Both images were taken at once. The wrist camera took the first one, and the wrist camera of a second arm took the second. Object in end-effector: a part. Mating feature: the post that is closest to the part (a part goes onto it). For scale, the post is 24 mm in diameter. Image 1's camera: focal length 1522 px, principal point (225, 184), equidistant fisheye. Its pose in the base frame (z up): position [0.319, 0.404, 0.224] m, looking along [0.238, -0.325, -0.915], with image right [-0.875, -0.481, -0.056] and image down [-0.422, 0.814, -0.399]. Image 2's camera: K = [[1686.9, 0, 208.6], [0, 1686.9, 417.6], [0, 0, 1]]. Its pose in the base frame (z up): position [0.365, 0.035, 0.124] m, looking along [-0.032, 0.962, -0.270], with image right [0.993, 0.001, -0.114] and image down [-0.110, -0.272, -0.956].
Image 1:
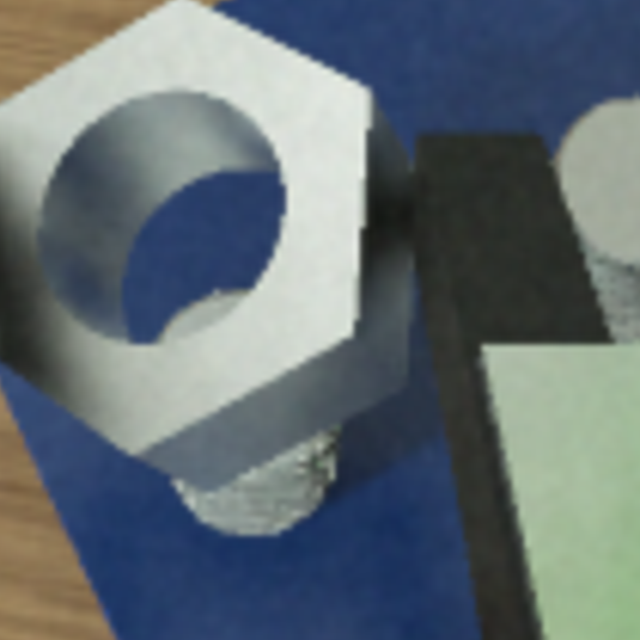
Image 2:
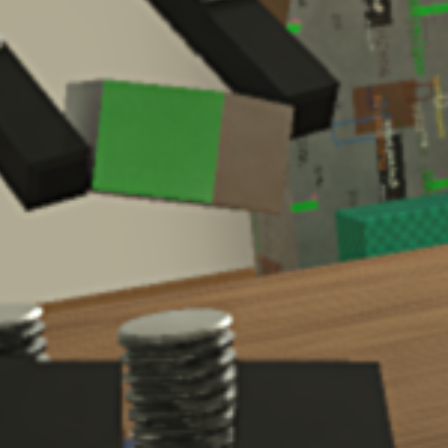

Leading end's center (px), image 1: (230, 279)
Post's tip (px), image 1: (241, 382)
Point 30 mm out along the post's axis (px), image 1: (227, 296)
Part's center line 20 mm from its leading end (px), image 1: (159, 215)
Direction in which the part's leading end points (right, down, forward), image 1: [0.33, 0.34, 0.88]
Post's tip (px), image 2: (174, 322)
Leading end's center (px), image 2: (167, 201)
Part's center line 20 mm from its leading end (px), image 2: (178, 97)
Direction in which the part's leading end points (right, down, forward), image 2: [-0.11, 0.99, 0.11]
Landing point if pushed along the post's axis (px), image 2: (182, 324)
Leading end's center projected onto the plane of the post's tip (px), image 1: (241, 351)

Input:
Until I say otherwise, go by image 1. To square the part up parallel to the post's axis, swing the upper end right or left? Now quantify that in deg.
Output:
Right, 16°

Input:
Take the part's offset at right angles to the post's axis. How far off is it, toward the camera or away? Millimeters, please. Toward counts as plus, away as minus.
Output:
-3.7 mm

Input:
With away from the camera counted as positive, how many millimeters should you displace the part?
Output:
-3.7 mm

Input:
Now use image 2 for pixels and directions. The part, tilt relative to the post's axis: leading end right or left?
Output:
Left

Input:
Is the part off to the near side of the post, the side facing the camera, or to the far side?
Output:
near

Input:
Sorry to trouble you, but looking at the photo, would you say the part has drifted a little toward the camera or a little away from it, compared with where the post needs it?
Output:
toward
